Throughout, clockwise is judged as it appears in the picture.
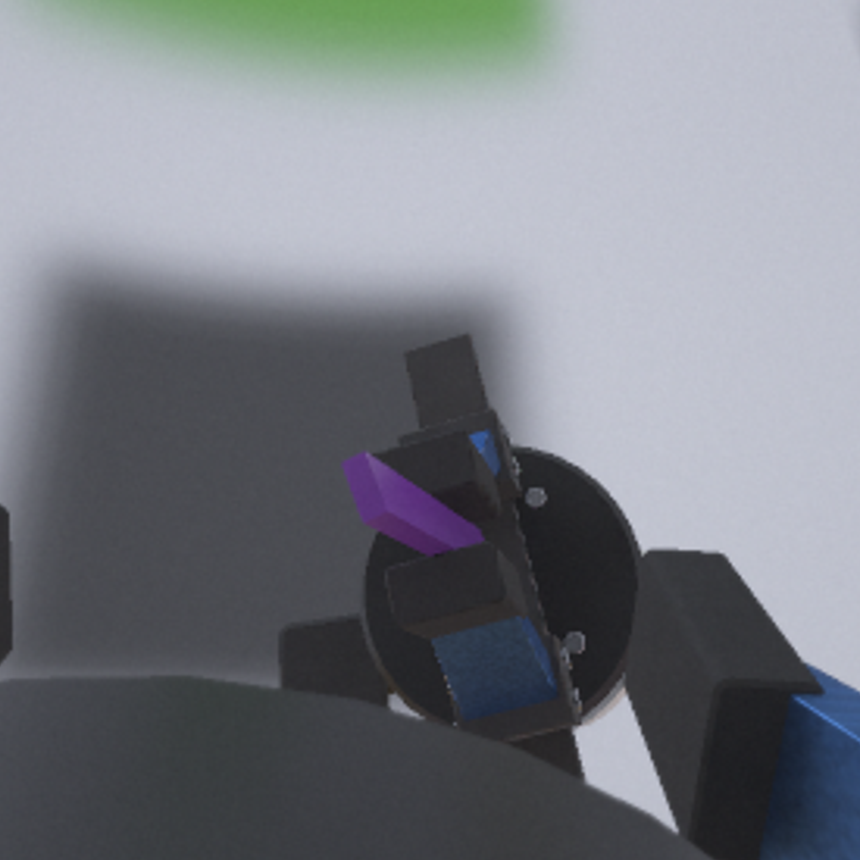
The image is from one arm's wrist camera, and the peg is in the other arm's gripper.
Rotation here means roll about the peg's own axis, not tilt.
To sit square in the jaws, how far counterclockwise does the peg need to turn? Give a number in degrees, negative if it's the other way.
-10
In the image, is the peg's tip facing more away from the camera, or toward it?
Toward
